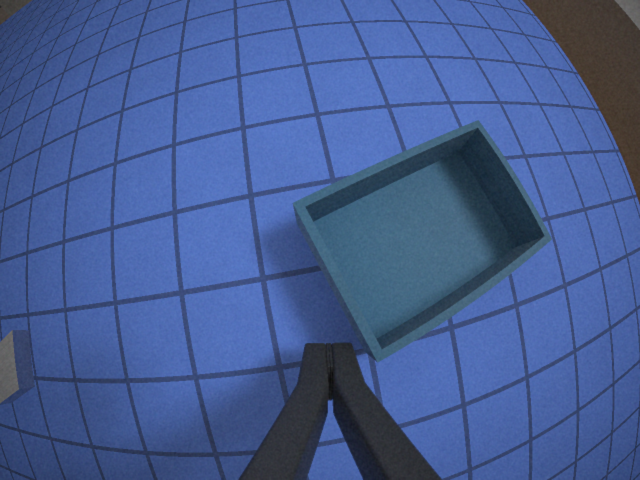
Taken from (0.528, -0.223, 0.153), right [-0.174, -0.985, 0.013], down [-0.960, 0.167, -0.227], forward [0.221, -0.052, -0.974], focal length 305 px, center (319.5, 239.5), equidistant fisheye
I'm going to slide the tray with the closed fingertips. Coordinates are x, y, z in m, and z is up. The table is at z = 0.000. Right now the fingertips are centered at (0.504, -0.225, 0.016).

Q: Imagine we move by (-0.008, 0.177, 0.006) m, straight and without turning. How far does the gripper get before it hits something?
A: All the way

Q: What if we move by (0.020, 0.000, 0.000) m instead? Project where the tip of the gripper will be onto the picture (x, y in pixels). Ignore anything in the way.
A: (320, 318)
